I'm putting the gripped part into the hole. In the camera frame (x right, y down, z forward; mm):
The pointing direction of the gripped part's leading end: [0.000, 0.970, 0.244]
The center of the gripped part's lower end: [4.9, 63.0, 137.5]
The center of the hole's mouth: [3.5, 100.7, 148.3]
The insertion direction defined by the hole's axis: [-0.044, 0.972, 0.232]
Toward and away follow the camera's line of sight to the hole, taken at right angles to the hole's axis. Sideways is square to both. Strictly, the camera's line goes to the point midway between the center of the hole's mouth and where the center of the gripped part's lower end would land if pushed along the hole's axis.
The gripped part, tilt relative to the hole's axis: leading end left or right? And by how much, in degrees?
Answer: right, 2°
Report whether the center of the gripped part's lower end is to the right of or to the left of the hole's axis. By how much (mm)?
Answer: left, 0.2 mm
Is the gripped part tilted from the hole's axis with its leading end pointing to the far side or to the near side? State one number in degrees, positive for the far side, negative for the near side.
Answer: +1
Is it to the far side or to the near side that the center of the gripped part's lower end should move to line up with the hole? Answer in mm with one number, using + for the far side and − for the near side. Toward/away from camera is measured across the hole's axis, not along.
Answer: +1.8
